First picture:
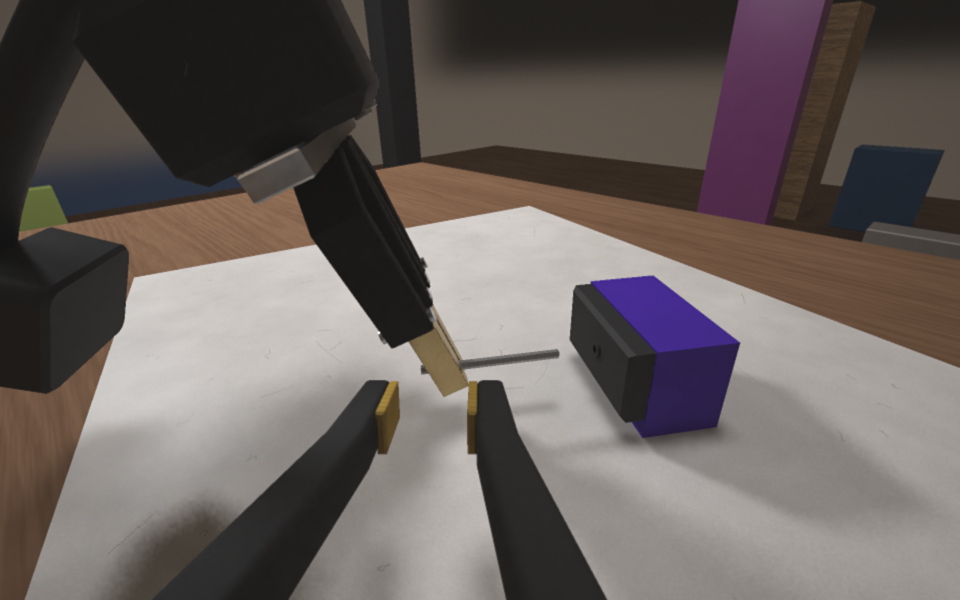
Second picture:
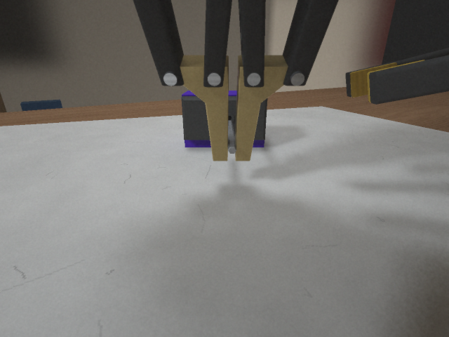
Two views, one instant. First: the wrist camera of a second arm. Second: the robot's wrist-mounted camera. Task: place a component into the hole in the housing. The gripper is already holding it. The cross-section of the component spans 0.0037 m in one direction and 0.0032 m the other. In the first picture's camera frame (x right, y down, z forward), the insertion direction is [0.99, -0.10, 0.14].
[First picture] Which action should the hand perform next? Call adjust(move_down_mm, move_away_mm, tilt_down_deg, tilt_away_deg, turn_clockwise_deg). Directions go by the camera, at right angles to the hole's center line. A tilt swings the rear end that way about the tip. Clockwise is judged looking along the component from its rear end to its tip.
adjust(0.0, 0.0, 0, 0, 0)
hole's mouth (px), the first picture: (594, 349)
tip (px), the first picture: (558, 353)
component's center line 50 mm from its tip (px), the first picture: (433, 368)
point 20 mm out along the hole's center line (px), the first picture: (547, 354)
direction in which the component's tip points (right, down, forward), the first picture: [0.99, -0.10, 0.14]
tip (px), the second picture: (229, 122)
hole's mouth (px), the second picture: (229, 118)
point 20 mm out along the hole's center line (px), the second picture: (229, 124)
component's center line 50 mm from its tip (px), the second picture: (231, 146)
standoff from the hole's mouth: 15.3 mm
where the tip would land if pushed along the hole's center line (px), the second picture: (229, 118)
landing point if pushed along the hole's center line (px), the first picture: (594, 349)
